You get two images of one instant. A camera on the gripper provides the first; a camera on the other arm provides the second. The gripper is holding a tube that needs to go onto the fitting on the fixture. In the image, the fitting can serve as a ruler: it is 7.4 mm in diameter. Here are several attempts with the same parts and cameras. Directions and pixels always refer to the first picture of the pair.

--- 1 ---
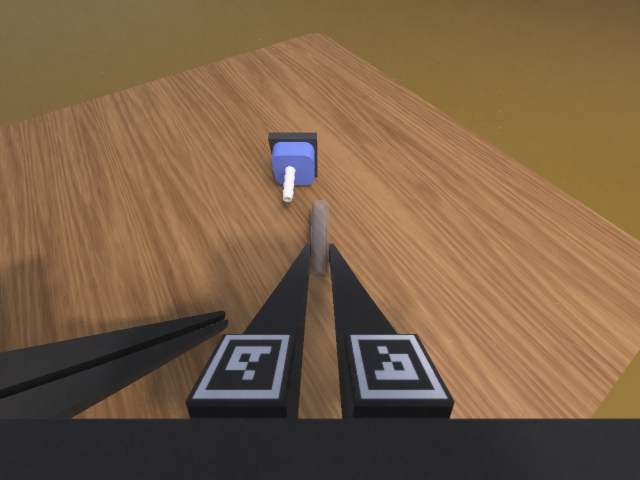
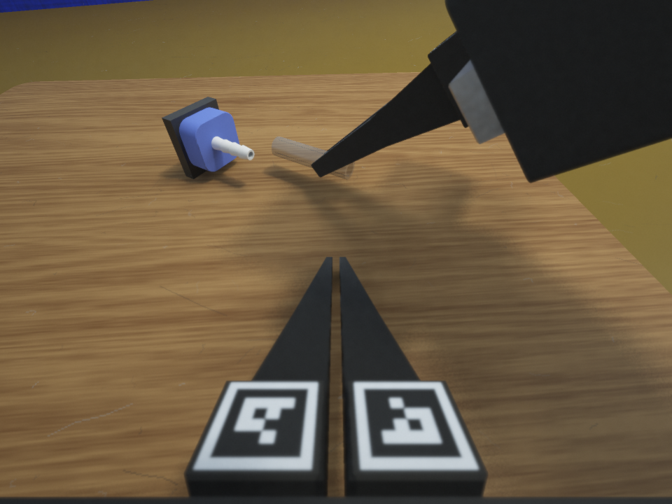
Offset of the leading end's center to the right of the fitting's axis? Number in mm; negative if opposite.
22.2
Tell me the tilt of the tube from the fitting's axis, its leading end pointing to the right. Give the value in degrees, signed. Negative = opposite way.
0
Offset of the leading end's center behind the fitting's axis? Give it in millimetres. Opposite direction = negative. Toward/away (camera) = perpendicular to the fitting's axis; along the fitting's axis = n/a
2.7
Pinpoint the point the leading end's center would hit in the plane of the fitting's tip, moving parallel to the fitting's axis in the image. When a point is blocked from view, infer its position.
[320, 203]
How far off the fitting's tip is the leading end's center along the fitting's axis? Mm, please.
0.8 mm

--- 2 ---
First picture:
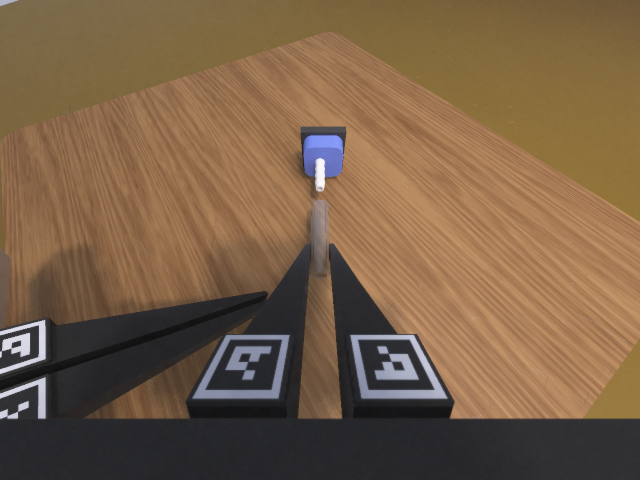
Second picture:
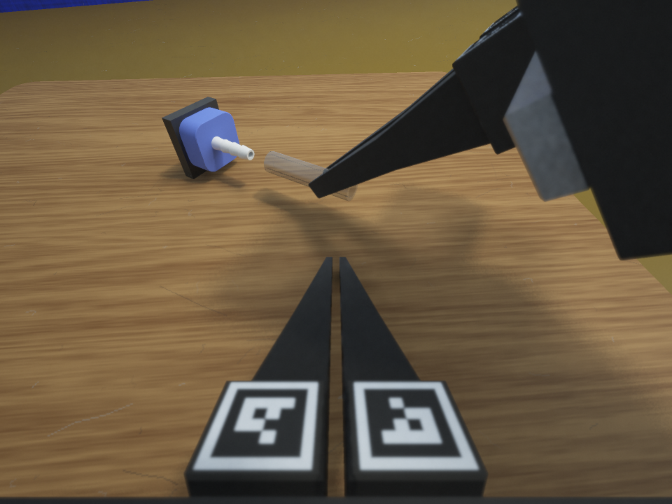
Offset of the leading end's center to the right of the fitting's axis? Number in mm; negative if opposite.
0.0
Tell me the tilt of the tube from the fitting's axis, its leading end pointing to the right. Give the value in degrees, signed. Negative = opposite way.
0
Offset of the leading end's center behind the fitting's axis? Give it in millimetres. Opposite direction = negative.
0.0
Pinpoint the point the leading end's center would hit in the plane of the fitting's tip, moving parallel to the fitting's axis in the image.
[320, 188]
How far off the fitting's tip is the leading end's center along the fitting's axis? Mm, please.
13.8 mm
